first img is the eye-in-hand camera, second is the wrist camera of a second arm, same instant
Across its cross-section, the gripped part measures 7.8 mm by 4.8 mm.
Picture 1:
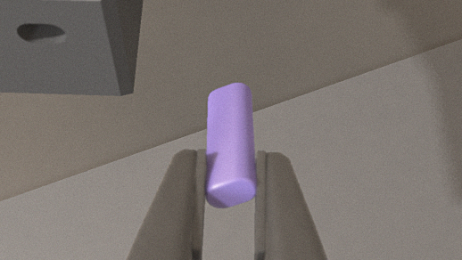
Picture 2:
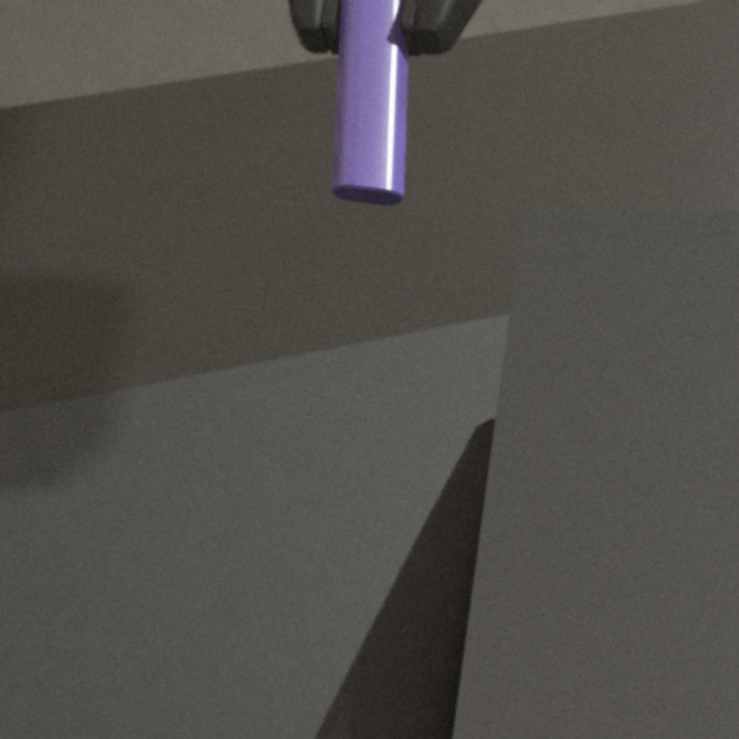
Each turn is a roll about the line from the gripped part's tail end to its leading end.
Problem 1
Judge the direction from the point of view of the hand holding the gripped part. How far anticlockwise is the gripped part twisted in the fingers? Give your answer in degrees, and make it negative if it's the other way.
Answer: 24
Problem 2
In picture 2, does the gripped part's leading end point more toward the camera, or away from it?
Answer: toward
